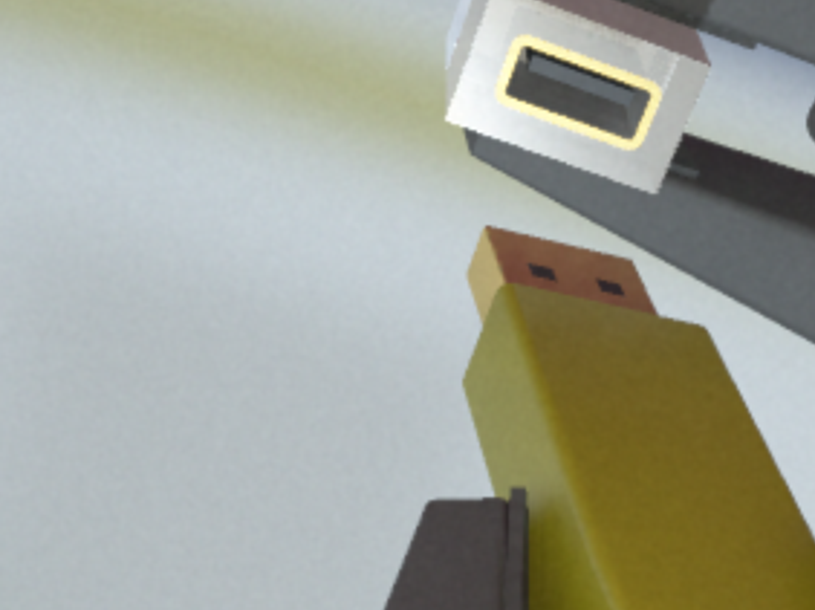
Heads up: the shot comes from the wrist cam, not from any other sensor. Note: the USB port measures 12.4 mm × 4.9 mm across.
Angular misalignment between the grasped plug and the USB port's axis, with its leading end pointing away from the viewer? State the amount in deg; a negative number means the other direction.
-7.0
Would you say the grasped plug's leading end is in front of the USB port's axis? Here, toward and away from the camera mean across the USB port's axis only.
no
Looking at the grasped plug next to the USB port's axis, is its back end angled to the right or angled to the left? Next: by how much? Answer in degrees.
7.7° right
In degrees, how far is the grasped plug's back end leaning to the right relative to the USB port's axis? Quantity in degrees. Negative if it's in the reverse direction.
+7.7
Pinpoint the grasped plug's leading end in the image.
(549, 267)
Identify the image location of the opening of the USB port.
(578, 93)
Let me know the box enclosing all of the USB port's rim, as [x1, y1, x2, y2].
[503, 43, 653, 141]
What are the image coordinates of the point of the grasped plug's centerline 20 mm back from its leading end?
(611, 420)
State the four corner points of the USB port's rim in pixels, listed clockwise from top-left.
(522, 43), (653, 92), (632, 141), (503, 94)
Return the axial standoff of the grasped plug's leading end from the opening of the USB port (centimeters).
2.97
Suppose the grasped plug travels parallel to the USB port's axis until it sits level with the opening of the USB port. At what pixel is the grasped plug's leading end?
(533, 127)
